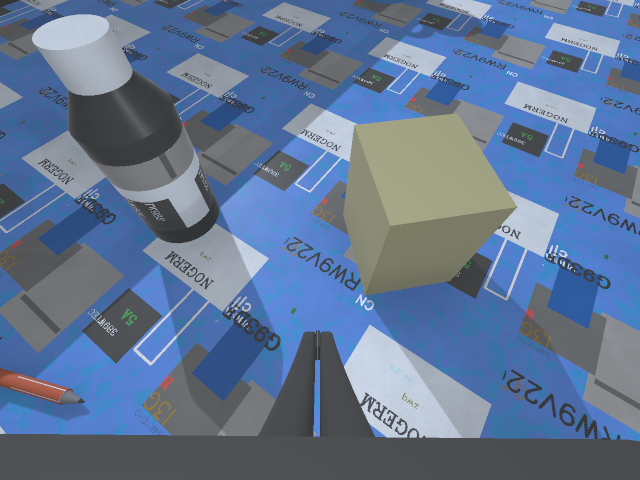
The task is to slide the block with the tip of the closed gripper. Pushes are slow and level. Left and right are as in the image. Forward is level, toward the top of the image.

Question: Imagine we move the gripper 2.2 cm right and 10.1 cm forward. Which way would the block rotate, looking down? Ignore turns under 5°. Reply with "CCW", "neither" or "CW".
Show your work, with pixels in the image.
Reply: The push goes from (317, 336) to (352, 177).
In the image, it goes mostly up.
The center of mass is at (407, 211). Projected to the push's height, it's at (405, 215).
The push's line passes left of the center of mass.
Pushing up, left of the center of mass, turns it clockwise.
Answer: CW
